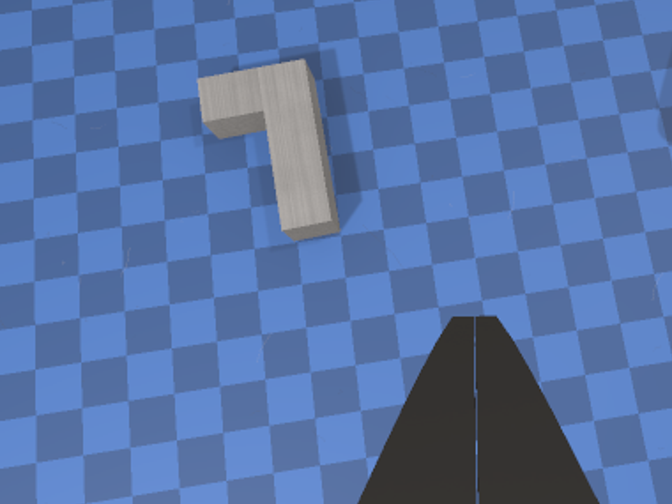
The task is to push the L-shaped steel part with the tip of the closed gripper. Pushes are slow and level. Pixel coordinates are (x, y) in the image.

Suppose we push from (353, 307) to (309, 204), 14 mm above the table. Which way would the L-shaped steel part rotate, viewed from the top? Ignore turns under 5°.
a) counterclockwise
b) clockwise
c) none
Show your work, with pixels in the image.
In the image, it goes mostly up.
The center of mass is at (283, 138). Projected to the push's height, it's at (280, 134).
The push's line passes through the center of mass.
Pushing up, through the center of mass, slides it with almost no turn.
Answer: c
